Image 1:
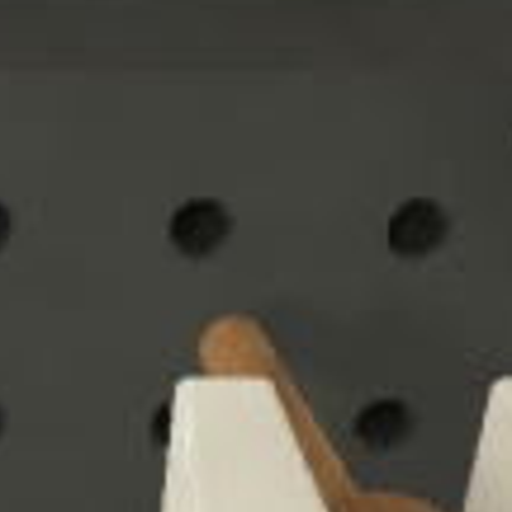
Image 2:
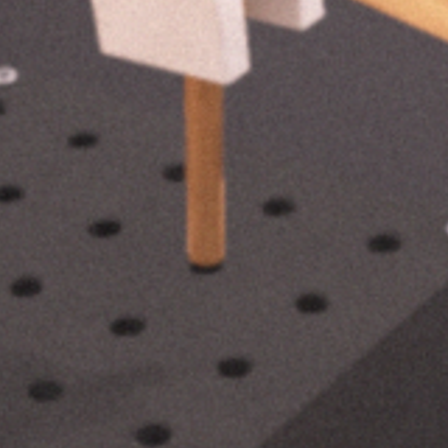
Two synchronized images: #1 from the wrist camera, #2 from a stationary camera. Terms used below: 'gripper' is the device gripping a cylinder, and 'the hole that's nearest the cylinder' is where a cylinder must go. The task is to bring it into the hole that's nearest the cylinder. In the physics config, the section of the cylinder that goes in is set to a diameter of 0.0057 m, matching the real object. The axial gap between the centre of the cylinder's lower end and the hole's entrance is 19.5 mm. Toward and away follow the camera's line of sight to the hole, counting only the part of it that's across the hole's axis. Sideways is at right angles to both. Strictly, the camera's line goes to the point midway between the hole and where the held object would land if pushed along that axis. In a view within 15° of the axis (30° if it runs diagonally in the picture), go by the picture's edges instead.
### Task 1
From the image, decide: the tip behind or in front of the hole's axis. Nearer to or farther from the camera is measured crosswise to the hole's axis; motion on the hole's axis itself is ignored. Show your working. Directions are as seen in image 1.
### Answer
Image 1: tip at [232, 346], hole at [200, 230]
Image 2: tip at [206, 254], hole at [233, 365]
Let g be the gap along the axis, d the offset away from image 1's camera, and s the offset to the right in image 1
s ≈ -2.4 mm
In image 1 it looks 10.5 mm out along the axis: 0.37 g + 0.93 d + 0.02 s = 10.5
In image 2 it looks 17.6 mm out along the axis: 0.82 g + 0.07 d - 0.57 s = 17.6
Solving: g = 19.5 mm, d = 3.6 mm
Answer: Behind

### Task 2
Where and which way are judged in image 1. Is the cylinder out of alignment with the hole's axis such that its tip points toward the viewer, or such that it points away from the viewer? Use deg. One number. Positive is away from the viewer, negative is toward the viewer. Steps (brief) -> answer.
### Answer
Tip at [232, 346]
10 mm back along its center line: [254, 388]
If it were straight, that would be at [255, 392]
The difference has a component of 4.2 px toward the viewer
At about 10.54 px/mm, that's 4.2 / 10.54 = 0.4 mm
Its rear end leans asin(0.4 / 10) = 2° that way, so its tip points away from the viewer
Answer: 2
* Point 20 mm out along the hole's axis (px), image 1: [240, 303]
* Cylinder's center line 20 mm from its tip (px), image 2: [204, 147]
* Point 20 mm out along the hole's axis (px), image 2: [227, 261]
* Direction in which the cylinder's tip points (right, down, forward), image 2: [0.07, 0.87, 0.50]
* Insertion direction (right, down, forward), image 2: [0.10, 0.87, 0.48]
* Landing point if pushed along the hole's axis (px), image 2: [212, 356]
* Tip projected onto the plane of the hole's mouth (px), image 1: [194, 271]

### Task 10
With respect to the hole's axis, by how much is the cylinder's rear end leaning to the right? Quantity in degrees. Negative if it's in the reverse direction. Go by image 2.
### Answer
2
